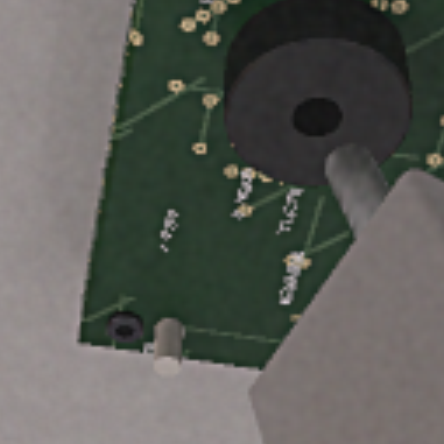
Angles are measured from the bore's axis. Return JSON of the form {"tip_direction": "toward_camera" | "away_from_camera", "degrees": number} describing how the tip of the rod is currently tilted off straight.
{"tip_direction": "away_from_camera", "degrees": 13}

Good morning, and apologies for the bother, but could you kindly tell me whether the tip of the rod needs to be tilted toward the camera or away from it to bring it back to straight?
Toward

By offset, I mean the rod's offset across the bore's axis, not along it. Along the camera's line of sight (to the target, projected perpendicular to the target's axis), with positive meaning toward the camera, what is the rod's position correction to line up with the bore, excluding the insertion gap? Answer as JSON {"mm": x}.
{"mm": -2}

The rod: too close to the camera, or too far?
Too close

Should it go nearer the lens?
No

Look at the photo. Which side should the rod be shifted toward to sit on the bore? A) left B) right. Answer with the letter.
A

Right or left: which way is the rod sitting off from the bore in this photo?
right

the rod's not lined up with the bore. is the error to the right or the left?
to the right

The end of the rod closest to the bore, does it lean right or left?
It leans left.
